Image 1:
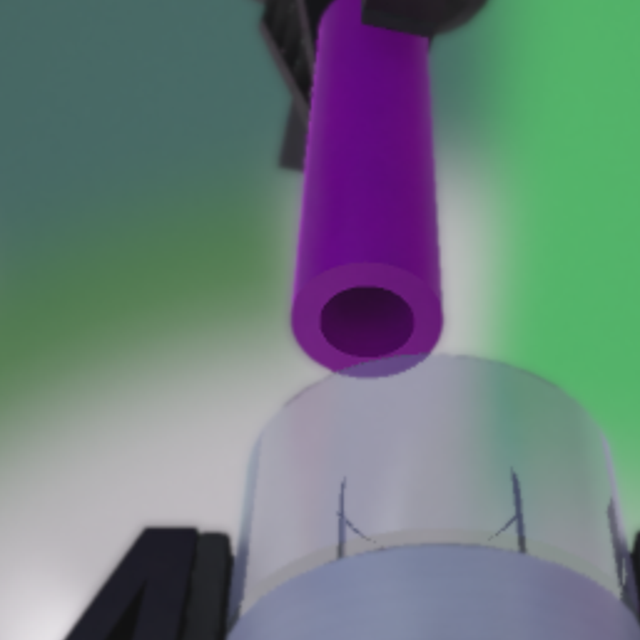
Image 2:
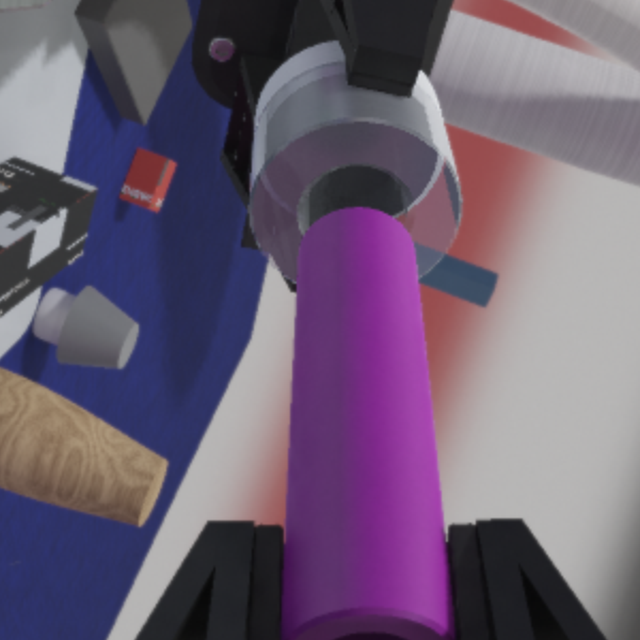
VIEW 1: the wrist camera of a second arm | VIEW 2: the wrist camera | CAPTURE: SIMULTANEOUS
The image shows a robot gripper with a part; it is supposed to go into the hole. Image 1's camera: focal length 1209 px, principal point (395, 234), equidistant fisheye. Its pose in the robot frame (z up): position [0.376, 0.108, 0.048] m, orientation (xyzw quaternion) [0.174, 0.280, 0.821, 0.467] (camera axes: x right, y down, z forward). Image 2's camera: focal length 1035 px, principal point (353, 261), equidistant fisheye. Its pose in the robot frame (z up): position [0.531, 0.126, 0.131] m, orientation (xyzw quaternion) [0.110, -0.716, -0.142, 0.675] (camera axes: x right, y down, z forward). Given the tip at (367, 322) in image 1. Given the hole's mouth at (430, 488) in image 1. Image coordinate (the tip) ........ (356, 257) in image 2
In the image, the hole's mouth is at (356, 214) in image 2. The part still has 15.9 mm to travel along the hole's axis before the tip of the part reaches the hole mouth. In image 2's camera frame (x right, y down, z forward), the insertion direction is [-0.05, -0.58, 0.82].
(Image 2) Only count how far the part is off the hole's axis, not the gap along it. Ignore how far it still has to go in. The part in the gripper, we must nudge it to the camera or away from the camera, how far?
Away from the camera, 5.0 mm.
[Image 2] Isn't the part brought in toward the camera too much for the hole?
Yes
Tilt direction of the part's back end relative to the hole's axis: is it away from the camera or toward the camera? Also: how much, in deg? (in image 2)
1° toward
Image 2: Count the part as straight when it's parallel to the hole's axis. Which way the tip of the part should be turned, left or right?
It should be turned to the left.
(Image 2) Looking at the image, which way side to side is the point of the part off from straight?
Right
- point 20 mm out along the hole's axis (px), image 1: (424, 310)
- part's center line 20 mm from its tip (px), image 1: (370, 178)
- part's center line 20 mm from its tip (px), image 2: (360, 385)
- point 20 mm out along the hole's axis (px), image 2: (366, 319)
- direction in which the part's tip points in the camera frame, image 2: [-0.01, -0.57, 0.82]
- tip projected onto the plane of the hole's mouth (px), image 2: (349, 178)
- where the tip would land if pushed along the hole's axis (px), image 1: (362, 469)
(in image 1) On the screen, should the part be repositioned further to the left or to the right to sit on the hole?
It should be repositioned further to the right.
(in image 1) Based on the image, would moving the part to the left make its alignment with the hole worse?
Yes
